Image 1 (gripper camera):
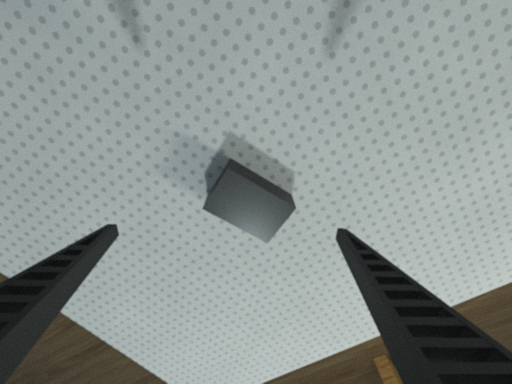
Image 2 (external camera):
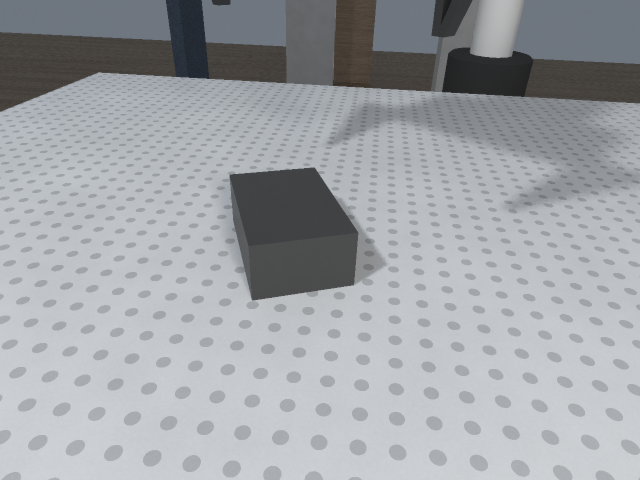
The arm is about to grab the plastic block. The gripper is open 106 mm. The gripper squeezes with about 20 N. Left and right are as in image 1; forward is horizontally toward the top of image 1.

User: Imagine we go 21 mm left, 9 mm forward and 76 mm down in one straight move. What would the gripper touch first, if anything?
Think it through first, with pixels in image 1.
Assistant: Path of the gripper's tip: (228, 231) to (208, 163)
Height above the table: 87 mm to 11 mm
Nothing is in the way.
Answer: Nothing
